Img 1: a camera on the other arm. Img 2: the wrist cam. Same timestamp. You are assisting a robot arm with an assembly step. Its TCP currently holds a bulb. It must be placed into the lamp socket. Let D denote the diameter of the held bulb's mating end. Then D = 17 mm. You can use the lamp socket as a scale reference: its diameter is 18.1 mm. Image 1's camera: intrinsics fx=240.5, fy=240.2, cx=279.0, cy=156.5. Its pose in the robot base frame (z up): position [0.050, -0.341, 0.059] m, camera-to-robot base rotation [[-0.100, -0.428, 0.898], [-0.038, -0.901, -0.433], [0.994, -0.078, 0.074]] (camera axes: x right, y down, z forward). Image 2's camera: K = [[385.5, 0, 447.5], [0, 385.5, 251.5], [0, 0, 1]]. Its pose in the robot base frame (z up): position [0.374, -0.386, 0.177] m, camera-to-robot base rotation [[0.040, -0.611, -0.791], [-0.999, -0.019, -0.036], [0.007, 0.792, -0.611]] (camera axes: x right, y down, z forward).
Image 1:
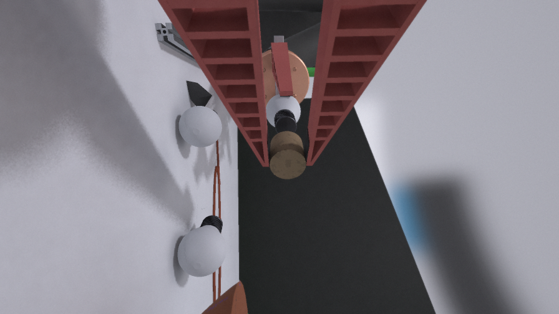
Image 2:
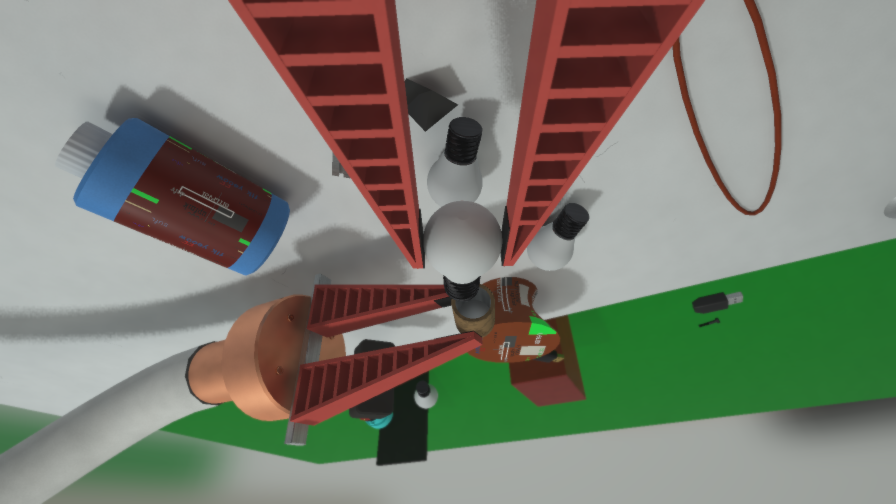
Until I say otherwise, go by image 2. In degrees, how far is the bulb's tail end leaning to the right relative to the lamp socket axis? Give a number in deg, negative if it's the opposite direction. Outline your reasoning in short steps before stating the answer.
Leading end at (461, 286)
50 mm back along its center line: (463, 217)
If it were straight, that would be at (452, 222)
The difference has a component of 11.1 px to the right
At about 2.77 px/mm, that's 11.1 / 2.77 = 4.0 mm
Its tail end leans asin(4.0 / 50) = 5° that way, so its leading end points to the left
So: 5

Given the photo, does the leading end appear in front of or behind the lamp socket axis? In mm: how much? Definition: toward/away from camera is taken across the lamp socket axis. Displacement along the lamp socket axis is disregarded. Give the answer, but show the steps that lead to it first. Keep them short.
Image 2: leading end at (461, 286), lamp socket at (473, 301)
Image 1: leading end at (286, 126), lamp socket at (286, 145)
Let g be the gap along the axis, d the offset away from image 2's camera, and s the offset to the right in image 2
s ≈ -4.7 mm
In image 2 it looks 7.7 mm out along the axis: 0.42 g + 0.91 d + 0.03 s = 7.7
In image 1 it looks 13.7 mm out along the axis: 0.51 g + 0.1 d - 0.85 s = 13.7
Solving: g = 19.1 mm, d = -0.2 mm
So: in front, 0.2 mm

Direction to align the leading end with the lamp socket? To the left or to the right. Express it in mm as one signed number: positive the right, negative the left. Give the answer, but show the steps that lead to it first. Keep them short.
Leading end at (461, 286), lamp socket at (473, 301)
Gap along the axis ≈ 19.1 mm
Pushed straight in, it lands at (464, 303)
Its miss has a component of 9.1 px to the left
Scale that way ≈ 1.96 px/mm
Offset = 9.1 / 1.96 = 4.6 mm
So: 4.6

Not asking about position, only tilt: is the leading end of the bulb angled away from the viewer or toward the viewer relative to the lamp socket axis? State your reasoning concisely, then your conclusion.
Leading end at (461, 286)
50 mm back along its center line: (463, 217)
If it were straight, that would be at (452, 222)
The difference has a component of 3.6 px away from the viewer
At about 2.21 px/mm, that's 3.6 / 2.21 = 1.6 mm
Its tail end leans asin(1.6 / 50) = 2° that way, so its leading end points toward the viewer
So: toward
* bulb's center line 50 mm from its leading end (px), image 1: (282, 106)
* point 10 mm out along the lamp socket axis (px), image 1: (285, 138)
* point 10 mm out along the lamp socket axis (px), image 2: (472, 293)
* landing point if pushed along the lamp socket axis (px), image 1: (287, 139)
